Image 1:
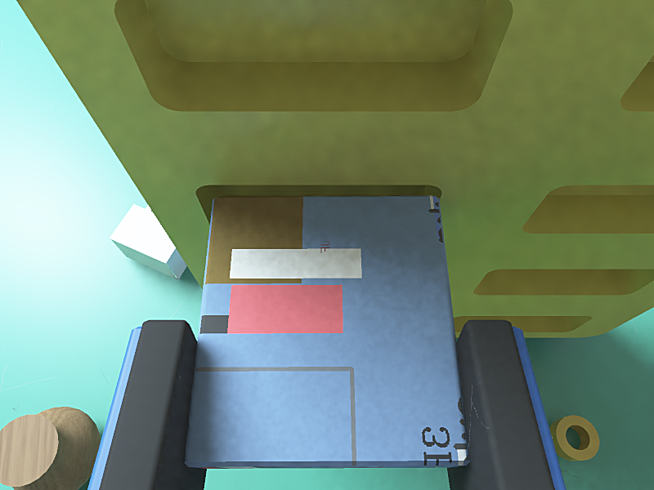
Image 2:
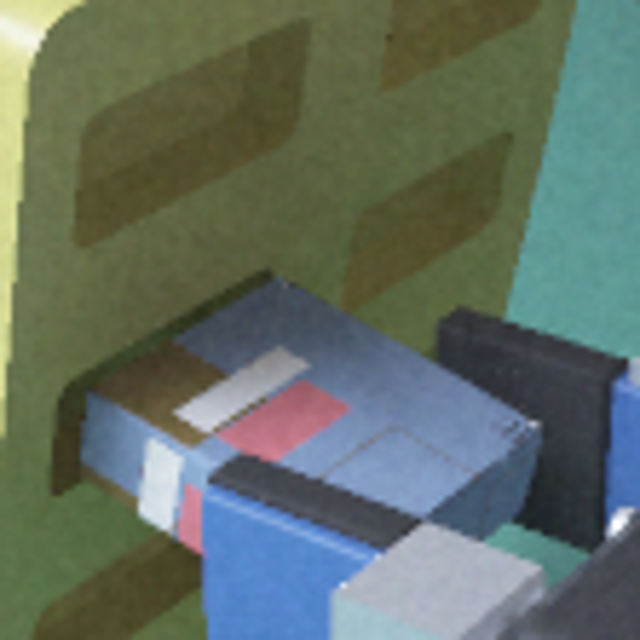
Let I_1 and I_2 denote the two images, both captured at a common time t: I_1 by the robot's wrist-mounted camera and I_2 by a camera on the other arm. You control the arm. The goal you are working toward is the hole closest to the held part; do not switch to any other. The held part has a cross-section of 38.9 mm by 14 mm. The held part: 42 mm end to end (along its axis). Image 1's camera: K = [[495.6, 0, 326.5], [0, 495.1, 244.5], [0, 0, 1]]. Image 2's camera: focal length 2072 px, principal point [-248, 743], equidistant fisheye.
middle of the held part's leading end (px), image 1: [326, 214]
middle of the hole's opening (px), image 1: [319, 211]
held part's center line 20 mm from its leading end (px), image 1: [326, 320]
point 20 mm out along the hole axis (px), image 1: [318, 314]
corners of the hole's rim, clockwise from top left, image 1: [191, 185], [445, 185], [426, 233], [213, 233]
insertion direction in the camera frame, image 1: [0.00, -0.90, 0.43]
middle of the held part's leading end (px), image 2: [180, 371]
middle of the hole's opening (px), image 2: [165, 378]
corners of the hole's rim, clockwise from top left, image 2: [58, 387], [276, 260], [258, 371], [46, 504]
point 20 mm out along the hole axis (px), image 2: [289, 452]
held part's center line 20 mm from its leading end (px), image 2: [305, 446]
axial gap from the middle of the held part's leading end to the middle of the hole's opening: 1.3 mm
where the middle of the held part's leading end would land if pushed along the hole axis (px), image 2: [172, 367]
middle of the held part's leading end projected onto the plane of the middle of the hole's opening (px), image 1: [326, 208]
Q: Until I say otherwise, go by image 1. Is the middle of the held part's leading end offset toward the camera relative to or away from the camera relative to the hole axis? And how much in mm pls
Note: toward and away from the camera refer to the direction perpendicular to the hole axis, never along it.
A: 1.2 mm toward
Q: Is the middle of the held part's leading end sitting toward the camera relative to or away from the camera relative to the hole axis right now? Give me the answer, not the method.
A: toward
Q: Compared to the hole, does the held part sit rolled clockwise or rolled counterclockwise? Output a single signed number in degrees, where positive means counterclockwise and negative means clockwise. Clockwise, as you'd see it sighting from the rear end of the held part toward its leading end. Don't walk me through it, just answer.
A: 0
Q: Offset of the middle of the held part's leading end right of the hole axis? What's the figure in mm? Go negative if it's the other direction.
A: 1.3
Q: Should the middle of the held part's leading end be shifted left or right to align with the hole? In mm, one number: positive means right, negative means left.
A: -1.3
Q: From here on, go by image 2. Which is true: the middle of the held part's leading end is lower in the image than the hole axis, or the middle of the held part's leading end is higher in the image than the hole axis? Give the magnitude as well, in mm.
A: 1.7 mm higher
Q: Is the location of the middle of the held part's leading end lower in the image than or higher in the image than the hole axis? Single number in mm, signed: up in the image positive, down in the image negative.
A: 1.7
